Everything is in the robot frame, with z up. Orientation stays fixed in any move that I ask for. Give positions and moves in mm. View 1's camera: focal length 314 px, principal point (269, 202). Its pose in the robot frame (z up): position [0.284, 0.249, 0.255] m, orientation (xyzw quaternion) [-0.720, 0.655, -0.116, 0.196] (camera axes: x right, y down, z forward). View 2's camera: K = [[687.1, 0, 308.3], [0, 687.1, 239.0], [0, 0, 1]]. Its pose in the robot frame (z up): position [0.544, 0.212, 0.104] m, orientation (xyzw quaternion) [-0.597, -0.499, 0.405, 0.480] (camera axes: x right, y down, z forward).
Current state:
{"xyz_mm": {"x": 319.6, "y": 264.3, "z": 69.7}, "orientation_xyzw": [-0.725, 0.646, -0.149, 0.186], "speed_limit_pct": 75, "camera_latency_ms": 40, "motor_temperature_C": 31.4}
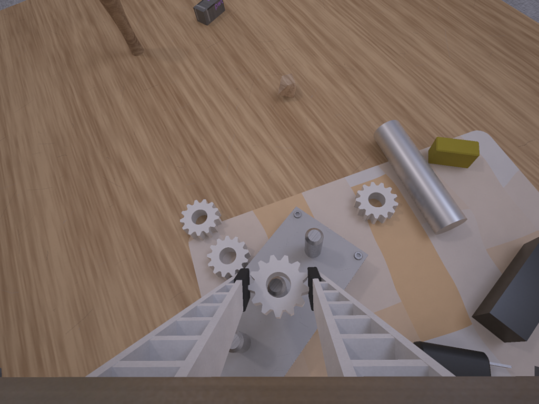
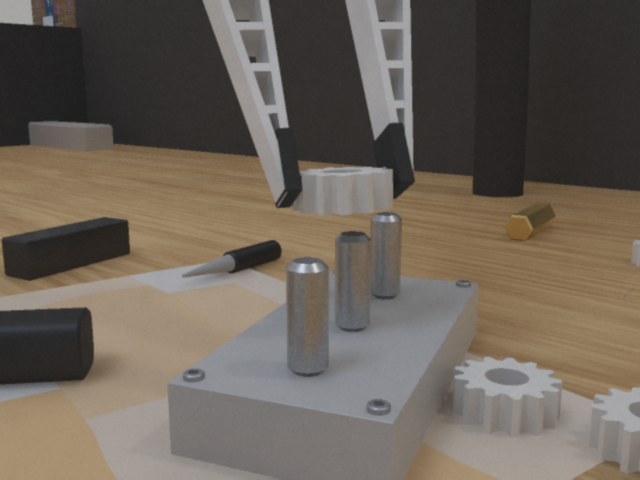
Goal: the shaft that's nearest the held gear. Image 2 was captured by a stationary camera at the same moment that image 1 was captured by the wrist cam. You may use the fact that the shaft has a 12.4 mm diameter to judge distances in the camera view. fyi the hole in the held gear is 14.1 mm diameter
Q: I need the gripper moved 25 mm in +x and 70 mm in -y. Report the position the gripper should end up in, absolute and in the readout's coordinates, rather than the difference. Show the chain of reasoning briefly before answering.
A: Now at {"x": 319.6, "y": 264.3, "z": 69.7}
Move by {"x": 25.0, "y": -70.0, "z": 0.0}
x: 319.6 + 25.0 = 344.6
y: 264.3 - 70.0 = 194.3
z: 69.7 + 0.0 = 69.7
Answer: {"x": 344.6, "y": 194.3, "z": 69.7}

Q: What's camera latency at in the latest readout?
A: 40 ms
